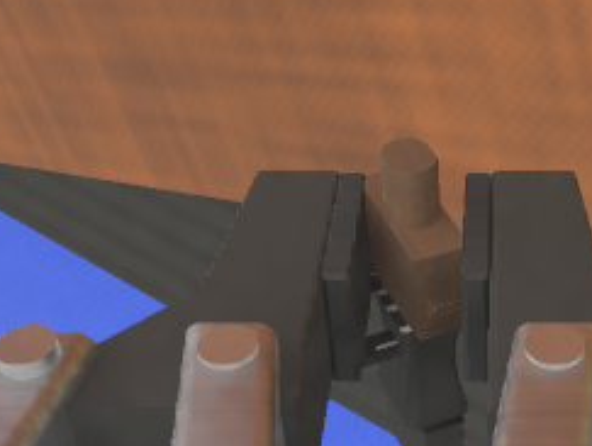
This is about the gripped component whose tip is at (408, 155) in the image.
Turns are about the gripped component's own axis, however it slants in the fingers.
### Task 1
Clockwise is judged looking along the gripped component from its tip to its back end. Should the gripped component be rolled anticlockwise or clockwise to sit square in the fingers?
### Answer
clockwise
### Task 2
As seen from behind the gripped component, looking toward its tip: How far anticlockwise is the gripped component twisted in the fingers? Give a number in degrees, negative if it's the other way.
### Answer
-26
